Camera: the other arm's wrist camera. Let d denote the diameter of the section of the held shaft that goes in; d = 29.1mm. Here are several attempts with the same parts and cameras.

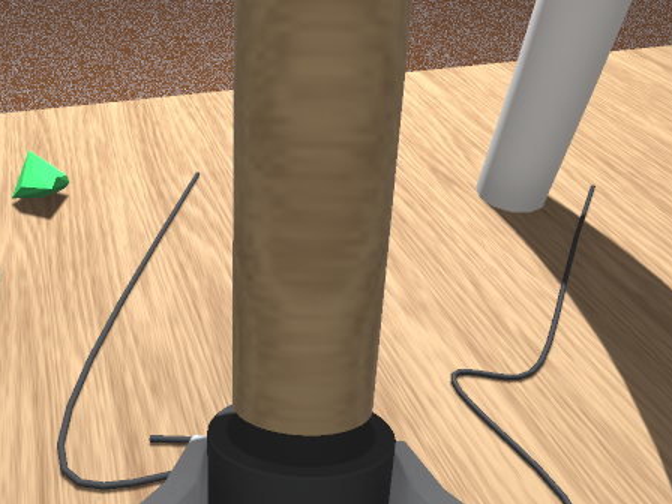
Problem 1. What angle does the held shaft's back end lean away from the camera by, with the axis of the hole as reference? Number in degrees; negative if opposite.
0
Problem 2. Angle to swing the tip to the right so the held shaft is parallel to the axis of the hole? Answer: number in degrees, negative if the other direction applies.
0
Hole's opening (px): (300, 428)
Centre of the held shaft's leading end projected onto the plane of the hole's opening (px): (300, 428)
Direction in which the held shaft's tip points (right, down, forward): [-0.02, 0.94, 0.34]

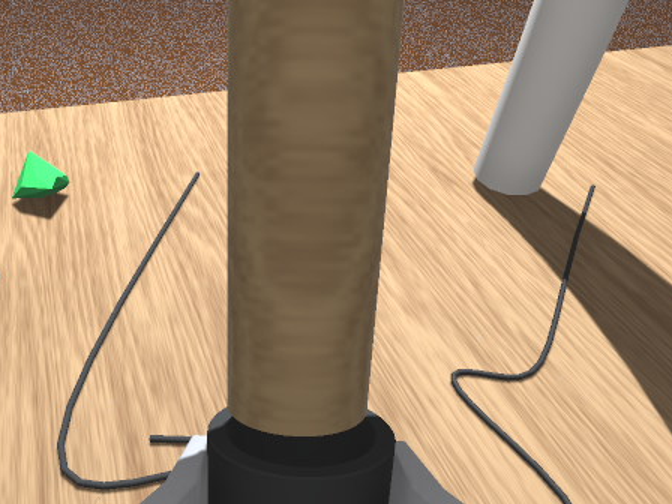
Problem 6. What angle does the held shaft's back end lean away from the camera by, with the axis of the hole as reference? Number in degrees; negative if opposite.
0
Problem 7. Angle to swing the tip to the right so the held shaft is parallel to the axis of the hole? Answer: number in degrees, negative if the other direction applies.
0
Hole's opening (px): (300, 428)
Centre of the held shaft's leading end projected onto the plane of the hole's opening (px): (295, 427)
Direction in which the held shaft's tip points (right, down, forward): [-0.02, 0.94, 0.34]

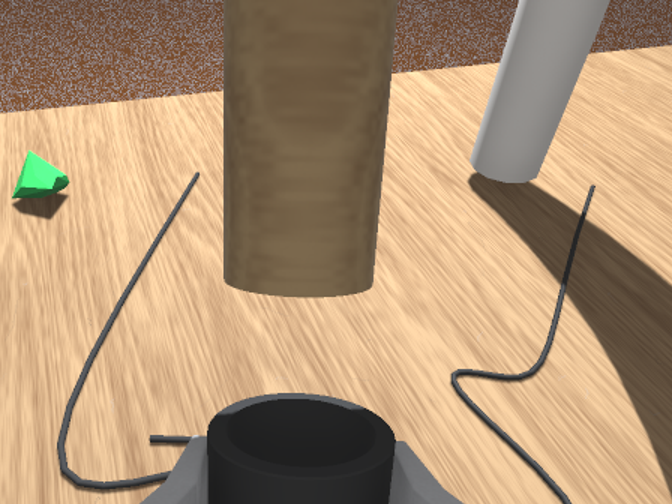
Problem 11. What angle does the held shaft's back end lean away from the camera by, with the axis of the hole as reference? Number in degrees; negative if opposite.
0
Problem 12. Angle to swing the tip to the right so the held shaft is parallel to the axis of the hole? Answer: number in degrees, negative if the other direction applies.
0
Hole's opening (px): (300, 428)
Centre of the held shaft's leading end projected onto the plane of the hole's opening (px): (291, 424)
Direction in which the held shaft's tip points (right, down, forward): [-0.02, 0.94, 0.34]

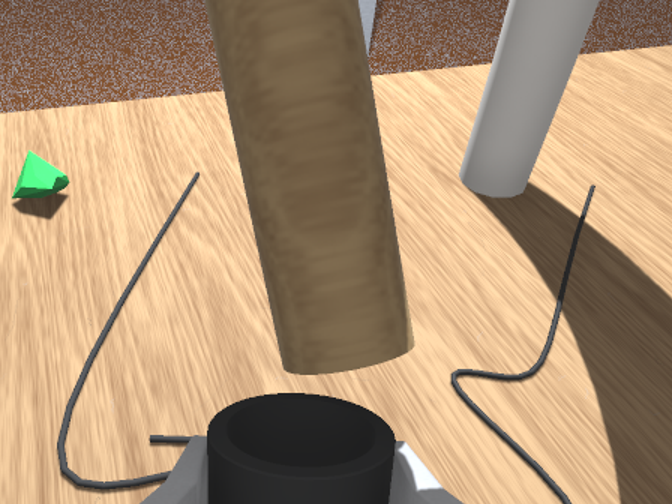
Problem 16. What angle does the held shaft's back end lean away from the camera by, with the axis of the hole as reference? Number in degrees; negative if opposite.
+6
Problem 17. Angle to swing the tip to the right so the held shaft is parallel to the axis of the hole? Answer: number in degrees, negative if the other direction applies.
-14
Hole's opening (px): (300, 428)
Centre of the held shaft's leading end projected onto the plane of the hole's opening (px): (343, 409)
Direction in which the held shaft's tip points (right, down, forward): [0.21, 0.96, 0.20]

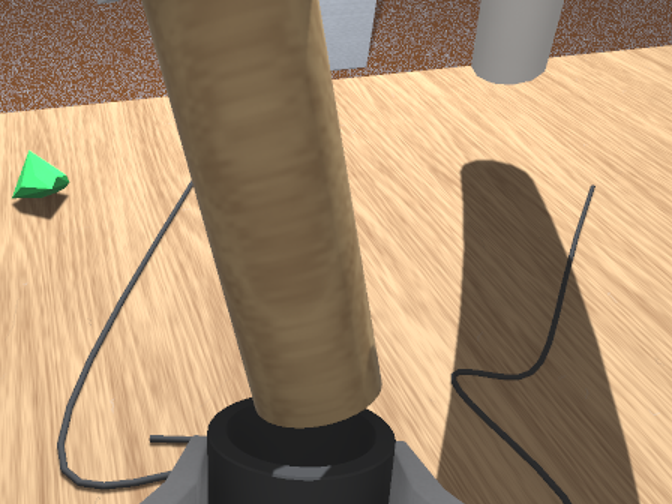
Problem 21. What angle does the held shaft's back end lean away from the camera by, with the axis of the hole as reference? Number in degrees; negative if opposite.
-7
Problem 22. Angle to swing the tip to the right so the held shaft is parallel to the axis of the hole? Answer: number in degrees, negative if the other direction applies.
-14
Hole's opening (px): (300, 428)
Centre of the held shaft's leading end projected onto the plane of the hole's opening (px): (316, 408)
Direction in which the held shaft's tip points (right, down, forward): [0.23, 0.88, 0.42]

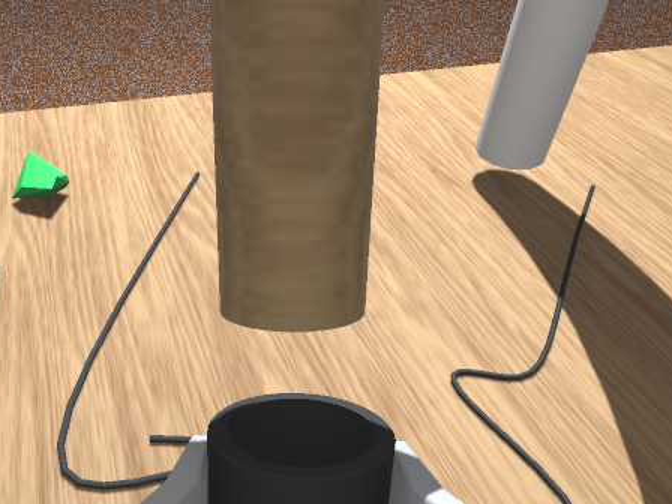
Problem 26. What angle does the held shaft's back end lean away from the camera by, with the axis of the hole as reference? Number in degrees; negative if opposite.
-2
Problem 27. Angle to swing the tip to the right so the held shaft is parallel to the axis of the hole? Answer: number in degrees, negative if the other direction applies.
-1
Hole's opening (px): (300, 428)
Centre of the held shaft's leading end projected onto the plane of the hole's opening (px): (287, 422)
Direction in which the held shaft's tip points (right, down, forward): [0.01, 0.93, 0.37]

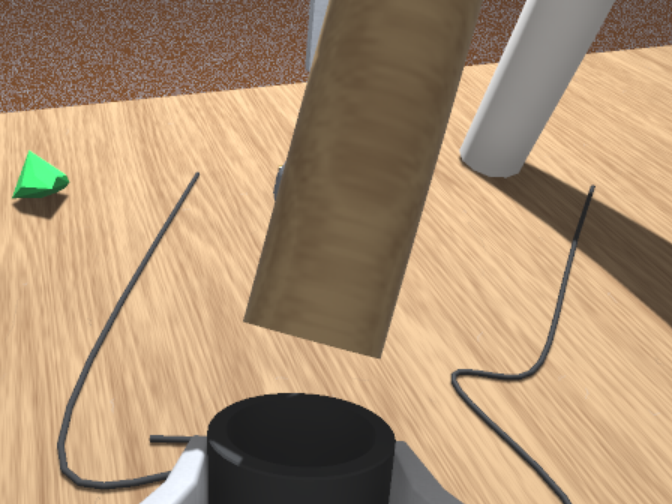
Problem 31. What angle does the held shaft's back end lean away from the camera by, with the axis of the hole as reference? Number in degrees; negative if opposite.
+17
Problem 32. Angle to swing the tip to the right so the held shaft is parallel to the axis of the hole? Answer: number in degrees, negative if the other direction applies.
+12
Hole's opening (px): (300, 428)
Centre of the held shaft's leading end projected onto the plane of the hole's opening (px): (306, 422)
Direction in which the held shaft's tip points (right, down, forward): [-0.26, 0.96, 0.07]
